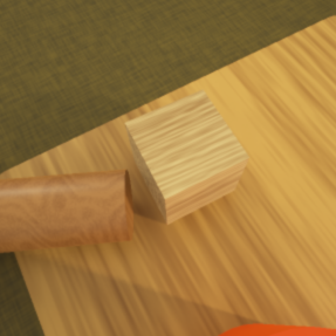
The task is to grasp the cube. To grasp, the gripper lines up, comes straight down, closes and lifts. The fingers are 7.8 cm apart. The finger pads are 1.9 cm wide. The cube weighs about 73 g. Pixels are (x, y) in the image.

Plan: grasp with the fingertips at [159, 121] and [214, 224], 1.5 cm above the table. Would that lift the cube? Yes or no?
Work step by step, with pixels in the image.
Way in: clear.
The fingers overlap it by 3.5 cm from their tips.
Width at the pads: 5.0 cm
Once gripped, the pads press on it head-on.
Weight: about 73 g
Center of mass: [184, 159], 0.1 cm horizontally from the middle of where it's gripped
The pads can hold that.
Answer: Yes
